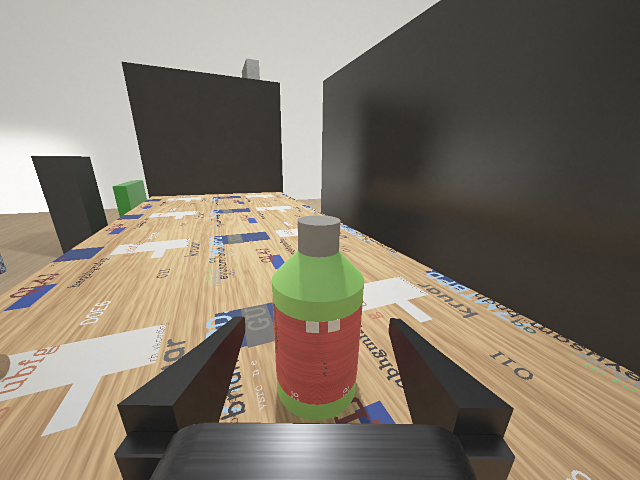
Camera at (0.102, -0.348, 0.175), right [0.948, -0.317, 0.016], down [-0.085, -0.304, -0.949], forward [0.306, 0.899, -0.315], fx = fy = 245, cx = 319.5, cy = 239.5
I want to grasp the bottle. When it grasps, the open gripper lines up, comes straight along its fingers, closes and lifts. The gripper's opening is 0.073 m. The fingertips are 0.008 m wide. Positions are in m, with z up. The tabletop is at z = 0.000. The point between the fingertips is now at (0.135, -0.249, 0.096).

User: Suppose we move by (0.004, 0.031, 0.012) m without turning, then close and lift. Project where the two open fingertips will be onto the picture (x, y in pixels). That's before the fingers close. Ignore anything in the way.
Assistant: (248, 274) and (367, 275)

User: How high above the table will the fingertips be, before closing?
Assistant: 0.108 m

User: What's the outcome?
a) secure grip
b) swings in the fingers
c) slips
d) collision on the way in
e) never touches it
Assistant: c

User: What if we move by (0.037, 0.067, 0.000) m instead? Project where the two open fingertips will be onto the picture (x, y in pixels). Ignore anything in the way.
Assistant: (290, 263) and (381, 264)

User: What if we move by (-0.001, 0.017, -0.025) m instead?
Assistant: (245, 341) and (366, 343)
